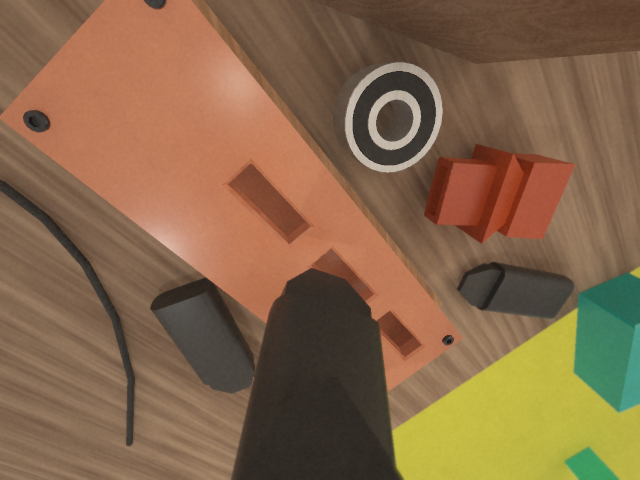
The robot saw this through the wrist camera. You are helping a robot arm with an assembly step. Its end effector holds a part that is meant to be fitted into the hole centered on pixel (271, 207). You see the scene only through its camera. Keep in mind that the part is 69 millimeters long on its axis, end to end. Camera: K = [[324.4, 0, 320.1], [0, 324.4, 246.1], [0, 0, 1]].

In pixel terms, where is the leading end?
(326, 276)

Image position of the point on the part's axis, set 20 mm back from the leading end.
(323, 332)

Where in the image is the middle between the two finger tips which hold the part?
(320, 427)

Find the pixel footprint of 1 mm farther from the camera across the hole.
3.2

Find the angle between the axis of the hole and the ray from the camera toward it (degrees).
19.9

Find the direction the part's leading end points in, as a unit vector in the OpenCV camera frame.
[0.05, -0.61, 0.79]

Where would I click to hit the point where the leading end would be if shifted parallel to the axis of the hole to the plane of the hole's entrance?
(318, 256)

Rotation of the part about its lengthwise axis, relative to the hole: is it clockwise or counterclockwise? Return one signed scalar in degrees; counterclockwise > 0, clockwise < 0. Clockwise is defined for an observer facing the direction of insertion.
30.2

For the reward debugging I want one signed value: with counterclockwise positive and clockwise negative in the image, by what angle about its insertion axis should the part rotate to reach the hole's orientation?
-30.2°

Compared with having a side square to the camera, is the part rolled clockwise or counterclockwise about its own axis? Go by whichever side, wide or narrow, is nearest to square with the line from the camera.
Clockwise

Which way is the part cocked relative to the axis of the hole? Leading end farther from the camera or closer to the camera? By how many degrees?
7.0° closer

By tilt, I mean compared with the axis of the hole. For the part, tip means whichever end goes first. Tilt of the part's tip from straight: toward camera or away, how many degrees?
Toward, 7.0°

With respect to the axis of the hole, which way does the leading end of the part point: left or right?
Right

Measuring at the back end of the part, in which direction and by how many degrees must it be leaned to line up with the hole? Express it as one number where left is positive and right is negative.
-16.2°

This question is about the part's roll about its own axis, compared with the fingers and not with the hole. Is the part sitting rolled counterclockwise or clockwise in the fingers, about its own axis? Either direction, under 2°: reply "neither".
Clockwise

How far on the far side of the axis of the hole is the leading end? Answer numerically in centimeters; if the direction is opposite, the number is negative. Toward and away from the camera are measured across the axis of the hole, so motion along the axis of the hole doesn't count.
2.10

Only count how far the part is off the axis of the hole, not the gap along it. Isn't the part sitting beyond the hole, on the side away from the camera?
Yes

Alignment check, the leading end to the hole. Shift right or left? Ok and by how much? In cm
0.91 cm left
